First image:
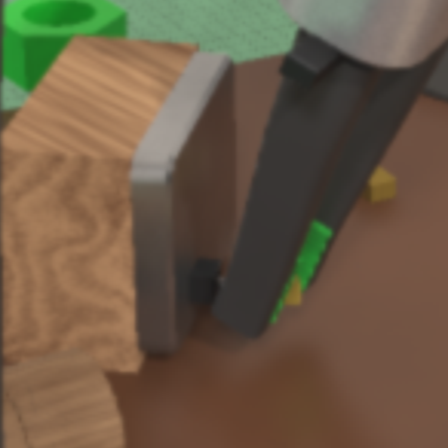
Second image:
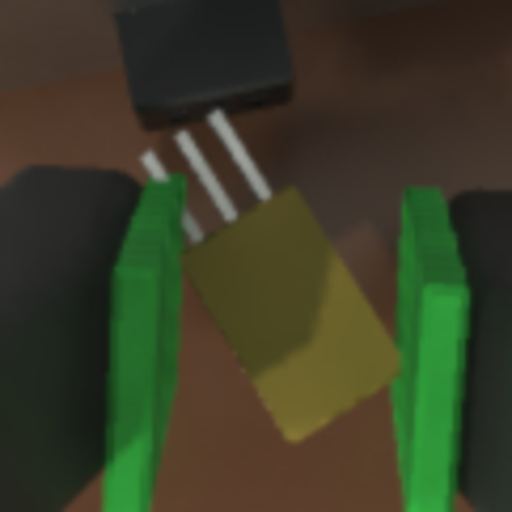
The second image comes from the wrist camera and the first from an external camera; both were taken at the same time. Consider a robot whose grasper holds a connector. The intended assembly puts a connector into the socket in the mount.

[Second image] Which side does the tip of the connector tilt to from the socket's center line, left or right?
Left
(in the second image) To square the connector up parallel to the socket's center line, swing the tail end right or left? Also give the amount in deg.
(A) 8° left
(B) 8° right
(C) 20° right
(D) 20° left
D
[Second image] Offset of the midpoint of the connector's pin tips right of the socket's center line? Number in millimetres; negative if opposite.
-2.6
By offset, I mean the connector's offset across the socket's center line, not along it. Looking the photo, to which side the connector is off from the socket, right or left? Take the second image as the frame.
Left
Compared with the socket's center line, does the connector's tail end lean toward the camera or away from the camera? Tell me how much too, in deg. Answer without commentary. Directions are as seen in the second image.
Away, 2°
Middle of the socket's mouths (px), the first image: (218, 282)
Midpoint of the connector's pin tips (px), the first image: (220, 290)
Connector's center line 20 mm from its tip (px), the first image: (296, 286)
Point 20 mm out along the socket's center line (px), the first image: (293, 288)
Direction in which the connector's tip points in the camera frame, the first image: [-0.98, 0.04, -0.18]
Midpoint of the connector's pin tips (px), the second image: (181, 137)
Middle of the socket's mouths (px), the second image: (216, 108)
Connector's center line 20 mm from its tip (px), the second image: (346, 403)
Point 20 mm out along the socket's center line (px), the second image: (280, 417)
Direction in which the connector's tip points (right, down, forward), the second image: [-0.53, -0.83, 0.18]
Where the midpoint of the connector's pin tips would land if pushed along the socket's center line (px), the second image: (177, 119)
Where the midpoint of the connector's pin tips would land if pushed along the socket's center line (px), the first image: (216, 289)
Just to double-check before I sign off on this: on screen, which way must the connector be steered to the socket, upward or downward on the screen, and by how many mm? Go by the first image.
Upward, 2.0 mm
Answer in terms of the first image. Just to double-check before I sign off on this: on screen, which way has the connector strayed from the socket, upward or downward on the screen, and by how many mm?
Downward, 2.0 mm
